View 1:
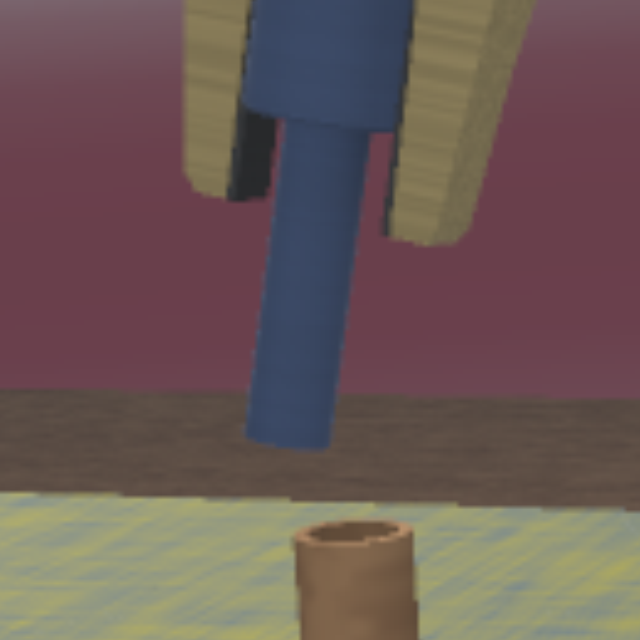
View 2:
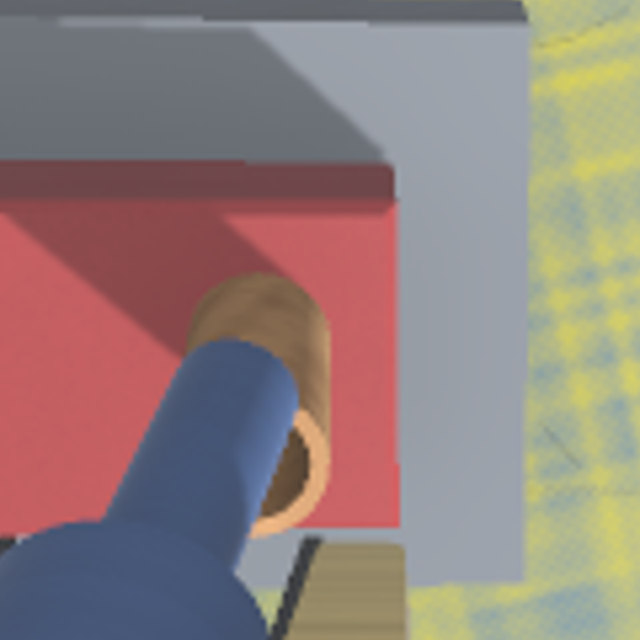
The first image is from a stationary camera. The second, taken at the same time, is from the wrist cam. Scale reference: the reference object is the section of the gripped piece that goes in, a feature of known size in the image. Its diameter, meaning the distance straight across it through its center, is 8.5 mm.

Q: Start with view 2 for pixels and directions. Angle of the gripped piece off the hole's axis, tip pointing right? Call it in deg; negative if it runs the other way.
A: +8.3
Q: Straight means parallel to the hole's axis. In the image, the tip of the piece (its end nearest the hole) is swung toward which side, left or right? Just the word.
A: right
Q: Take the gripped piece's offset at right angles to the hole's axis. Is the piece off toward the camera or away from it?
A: toward
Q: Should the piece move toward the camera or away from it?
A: away
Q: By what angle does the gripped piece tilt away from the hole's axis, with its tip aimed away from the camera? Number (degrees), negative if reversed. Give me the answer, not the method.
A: -7.6
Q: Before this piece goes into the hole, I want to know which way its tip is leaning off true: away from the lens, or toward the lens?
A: Toward the lens
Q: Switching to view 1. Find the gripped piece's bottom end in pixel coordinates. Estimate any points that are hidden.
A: [287, 439]
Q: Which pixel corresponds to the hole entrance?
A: [352, 531]
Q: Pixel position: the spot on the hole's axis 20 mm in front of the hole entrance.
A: [339, 332]
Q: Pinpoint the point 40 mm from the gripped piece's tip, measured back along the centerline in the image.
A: [340, 33]
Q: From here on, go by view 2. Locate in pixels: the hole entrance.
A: [248, 464]
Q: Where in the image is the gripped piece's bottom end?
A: [235, 395]
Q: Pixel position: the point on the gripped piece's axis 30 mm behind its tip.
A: [131, 630]
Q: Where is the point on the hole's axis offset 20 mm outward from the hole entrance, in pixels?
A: [237, 576]
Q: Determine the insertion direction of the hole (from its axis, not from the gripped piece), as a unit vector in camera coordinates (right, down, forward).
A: [-0.17, -0.38, 0.91]
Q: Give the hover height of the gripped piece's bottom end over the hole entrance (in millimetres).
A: 11.1 mm
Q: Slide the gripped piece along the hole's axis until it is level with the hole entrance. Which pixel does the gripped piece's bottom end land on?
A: [241, 342]
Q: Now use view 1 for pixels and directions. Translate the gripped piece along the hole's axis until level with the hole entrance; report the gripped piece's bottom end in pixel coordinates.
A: [294, 551]
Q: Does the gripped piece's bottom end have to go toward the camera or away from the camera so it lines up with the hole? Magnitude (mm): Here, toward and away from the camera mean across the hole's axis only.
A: Away, 7.5 mm
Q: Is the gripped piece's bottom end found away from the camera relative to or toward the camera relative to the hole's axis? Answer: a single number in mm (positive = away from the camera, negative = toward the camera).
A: -7.5
